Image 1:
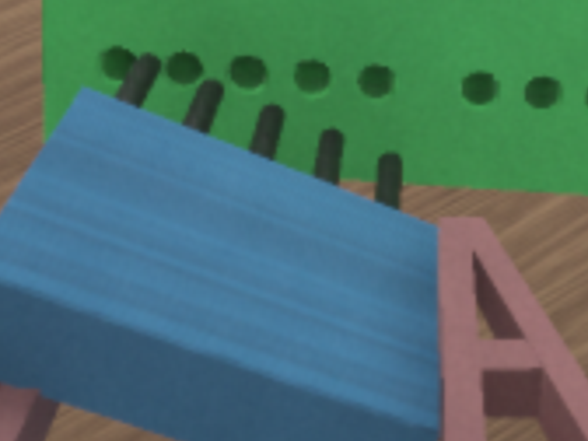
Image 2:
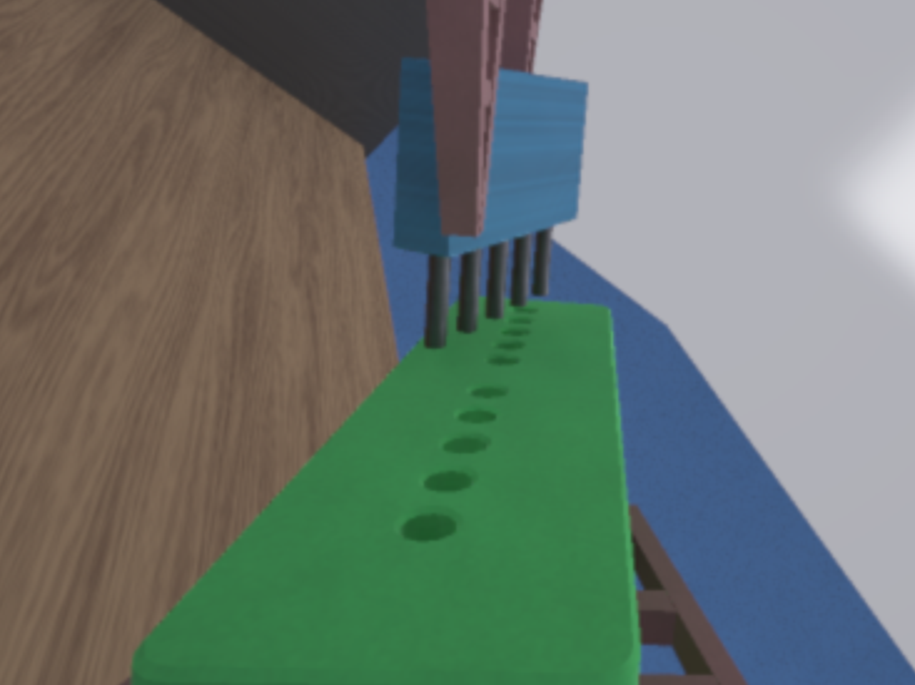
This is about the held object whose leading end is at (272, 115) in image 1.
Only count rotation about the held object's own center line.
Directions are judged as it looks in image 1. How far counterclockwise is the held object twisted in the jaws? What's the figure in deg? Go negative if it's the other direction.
-23.1
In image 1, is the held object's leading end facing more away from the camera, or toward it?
Away
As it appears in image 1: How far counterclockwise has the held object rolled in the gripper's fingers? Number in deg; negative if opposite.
-23.1
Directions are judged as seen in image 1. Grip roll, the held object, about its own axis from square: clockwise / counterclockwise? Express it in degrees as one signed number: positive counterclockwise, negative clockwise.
-23.1
